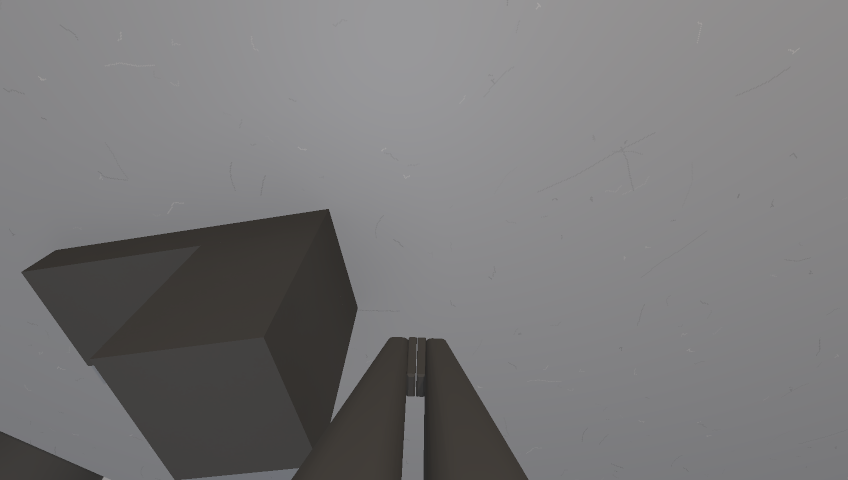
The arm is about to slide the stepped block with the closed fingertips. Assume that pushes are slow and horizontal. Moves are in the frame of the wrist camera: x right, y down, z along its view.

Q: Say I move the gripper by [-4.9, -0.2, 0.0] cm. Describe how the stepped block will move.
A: It slides, and turns counterclockwise by about 10° (seen from above).

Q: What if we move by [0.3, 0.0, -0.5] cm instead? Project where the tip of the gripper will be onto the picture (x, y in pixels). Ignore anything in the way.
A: [427, 351]

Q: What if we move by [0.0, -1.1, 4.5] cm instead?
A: [418, 287]

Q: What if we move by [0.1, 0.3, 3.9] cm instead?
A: [422, 328]
